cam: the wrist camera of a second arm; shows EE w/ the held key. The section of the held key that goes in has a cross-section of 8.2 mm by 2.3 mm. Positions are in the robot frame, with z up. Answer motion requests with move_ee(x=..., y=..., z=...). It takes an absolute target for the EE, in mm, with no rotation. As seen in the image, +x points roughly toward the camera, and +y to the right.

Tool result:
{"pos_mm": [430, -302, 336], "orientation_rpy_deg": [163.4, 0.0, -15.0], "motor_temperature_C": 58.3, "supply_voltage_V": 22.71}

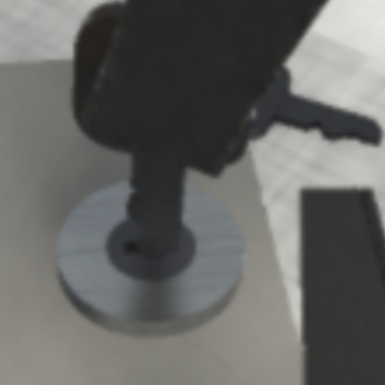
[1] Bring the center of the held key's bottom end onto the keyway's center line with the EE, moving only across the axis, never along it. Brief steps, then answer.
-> Now at [430, -302, 336]
Move by [-3, 0, 0]
x: 430 - 3 = 427
y: -302 + 0 = -302
z: 336 + 0 = 336
Final answer: move_ee(x=427, y=-302, z=336)
